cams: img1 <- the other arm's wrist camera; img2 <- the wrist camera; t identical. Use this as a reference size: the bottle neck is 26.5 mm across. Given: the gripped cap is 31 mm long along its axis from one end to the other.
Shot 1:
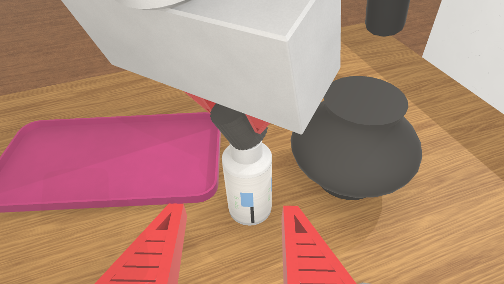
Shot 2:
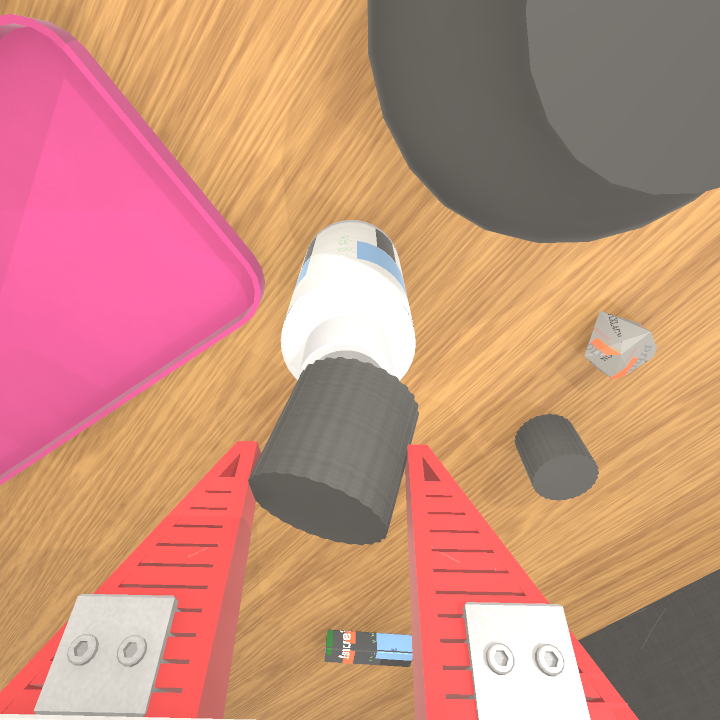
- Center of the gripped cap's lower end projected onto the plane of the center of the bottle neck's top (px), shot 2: [358, 383]
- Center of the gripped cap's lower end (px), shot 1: [248, 133]
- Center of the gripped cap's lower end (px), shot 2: [357, 399]
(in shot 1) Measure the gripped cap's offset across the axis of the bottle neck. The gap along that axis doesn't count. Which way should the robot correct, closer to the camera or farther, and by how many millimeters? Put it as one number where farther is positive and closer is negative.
+1.7 mm
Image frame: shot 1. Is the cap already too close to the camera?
Yes
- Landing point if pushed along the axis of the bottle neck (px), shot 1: [249, 139]
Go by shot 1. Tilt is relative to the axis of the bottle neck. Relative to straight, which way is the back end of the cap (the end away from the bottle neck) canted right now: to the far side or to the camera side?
Camera side
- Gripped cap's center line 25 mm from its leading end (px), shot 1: [233, 112]
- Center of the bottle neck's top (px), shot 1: [245, 138]
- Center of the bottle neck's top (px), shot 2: [346, 384]
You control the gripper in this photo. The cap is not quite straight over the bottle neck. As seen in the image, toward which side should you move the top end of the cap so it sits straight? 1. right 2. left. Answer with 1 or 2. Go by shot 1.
1
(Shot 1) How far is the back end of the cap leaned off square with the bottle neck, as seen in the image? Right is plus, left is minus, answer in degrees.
-24°
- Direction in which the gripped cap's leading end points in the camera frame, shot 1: [0.43, 0.57, 0.69]
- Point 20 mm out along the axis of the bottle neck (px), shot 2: [344, 432]
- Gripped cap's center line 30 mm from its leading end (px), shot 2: [317, 506]
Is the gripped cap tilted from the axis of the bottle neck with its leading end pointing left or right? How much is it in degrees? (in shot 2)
Right, 16°
